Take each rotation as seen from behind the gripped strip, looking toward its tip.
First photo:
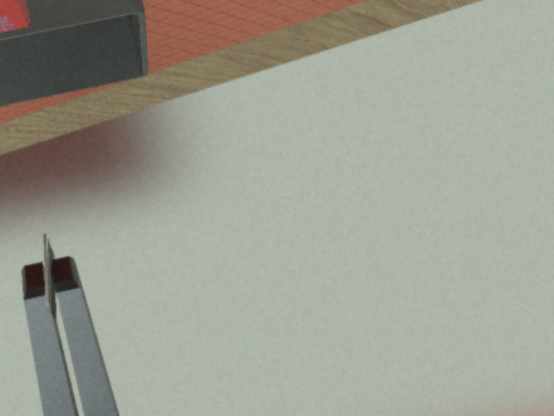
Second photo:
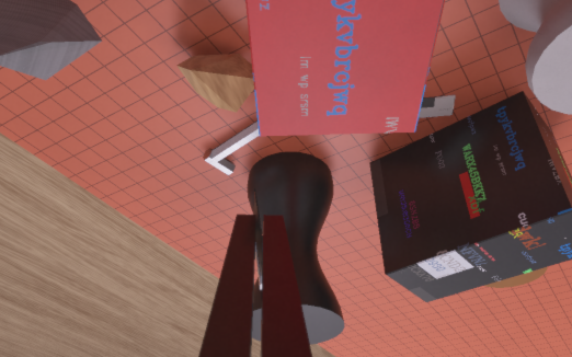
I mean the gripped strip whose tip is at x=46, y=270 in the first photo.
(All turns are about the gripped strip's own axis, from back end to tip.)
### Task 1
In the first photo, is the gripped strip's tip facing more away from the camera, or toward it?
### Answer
Toward
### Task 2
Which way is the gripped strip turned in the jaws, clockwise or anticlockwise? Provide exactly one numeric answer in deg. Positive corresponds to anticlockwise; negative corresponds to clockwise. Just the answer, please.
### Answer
9
